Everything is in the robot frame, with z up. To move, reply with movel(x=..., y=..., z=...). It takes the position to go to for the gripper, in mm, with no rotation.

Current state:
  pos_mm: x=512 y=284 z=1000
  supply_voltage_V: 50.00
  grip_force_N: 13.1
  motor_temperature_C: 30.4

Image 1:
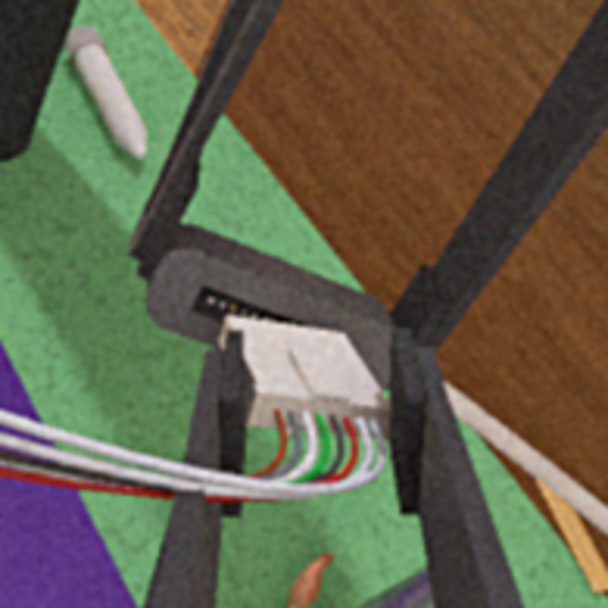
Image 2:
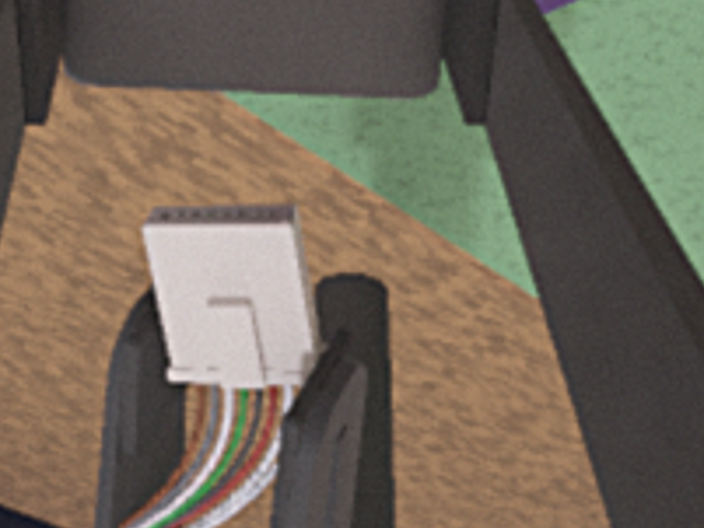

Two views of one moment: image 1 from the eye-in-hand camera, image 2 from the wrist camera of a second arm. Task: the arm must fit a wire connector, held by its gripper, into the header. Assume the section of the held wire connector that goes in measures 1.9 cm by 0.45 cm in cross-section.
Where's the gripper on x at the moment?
512

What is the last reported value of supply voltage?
50.00 V

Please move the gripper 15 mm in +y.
movel(x=512, y=299, z=1000)
